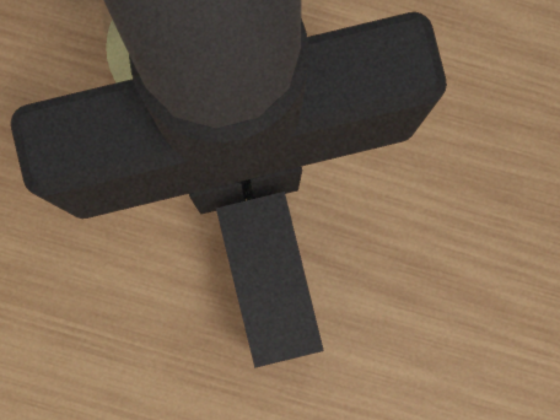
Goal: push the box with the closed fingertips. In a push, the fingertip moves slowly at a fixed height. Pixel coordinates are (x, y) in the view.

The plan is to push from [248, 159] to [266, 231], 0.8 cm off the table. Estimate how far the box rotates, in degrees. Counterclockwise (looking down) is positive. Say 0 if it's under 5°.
0
